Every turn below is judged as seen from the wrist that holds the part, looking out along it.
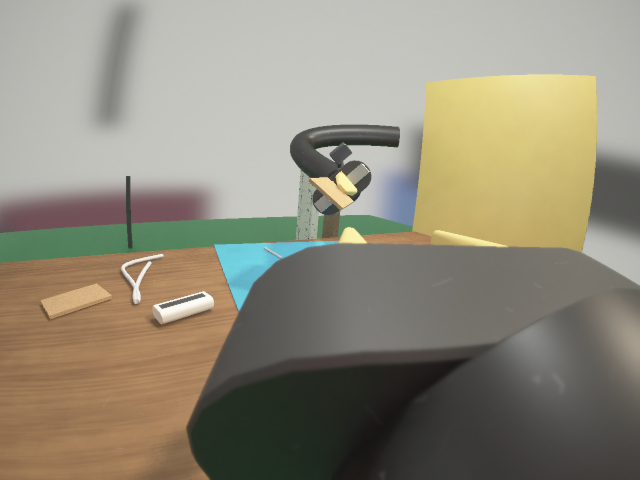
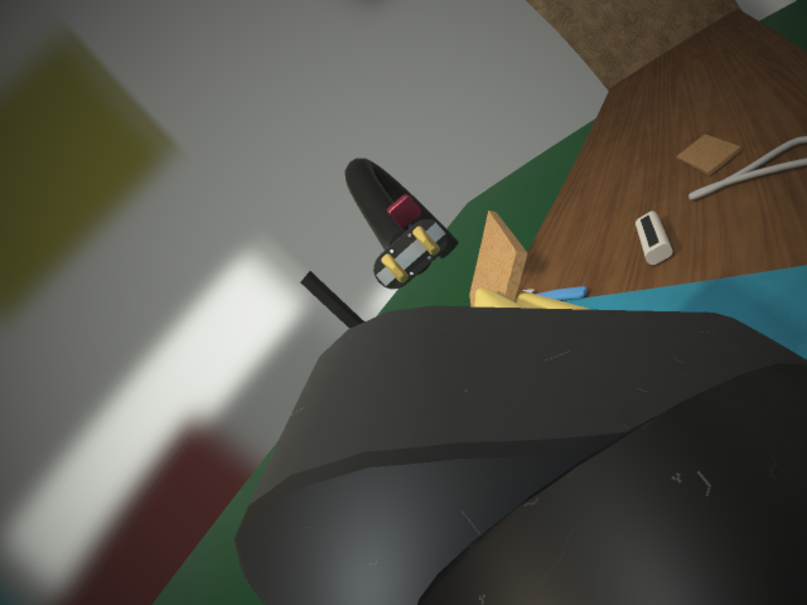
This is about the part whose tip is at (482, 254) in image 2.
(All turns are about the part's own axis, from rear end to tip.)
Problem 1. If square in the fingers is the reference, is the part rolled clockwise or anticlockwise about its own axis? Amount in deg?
8° clockwise
